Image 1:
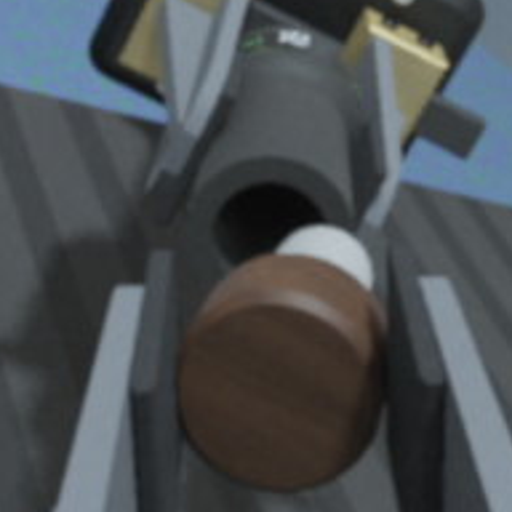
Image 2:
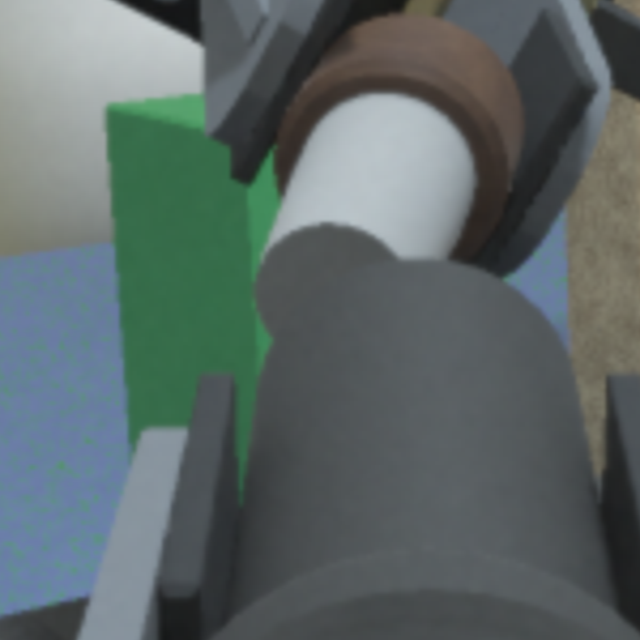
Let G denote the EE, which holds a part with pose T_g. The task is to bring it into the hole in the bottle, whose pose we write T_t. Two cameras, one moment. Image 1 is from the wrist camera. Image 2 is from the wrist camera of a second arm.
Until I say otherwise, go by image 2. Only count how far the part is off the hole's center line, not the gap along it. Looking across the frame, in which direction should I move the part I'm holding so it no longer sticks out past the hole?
To the right.
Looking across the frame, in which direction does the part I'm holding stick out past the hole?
To the left.
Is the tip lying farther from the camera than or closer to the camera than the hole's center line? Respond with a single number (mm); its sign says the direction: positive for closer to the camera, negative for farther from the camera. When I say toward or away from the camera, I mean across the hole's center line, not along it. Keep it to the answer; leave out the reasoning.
3
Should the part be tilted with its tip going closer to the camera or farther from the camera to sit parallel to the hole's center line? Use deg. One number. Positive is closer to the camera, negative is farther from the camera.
3
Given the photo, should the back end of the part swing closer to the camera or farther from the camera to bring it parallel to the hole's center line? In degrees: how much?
3° farther
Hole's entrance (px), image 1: [269, 236]
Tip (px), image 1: [321, 275]
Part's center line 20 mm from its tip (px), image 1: [300, 330]
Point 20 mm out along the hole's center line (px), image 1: [264, 302]
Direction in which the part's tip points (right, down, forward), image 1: [0.14, -0.20, 0.97]
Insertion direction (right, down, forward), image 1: [0.02, -0.31, 0.95]
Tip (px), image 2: [334, 298]
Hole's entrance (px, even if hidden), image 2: [417, 408]
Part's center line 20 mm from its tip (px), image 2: [380, 195]
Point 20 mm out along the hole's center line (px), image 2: [414, 295]
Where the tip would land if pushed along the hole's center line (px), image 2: [329, 367]
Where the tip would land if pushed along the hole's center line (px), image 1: [321, 237]
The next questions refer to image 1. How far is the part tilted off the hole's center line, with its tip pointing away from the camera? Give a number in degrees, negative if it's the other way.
6
